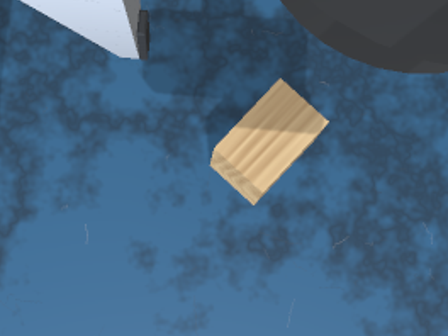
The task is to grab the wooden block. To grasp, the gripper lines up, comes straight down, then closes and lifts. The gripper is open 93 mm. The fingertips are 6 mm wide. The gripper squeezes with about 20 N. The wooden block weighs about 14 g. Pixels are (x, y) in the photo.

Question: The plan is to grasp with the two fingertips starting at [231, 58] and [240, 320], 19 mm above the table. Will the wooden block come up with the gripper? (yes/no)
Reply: no
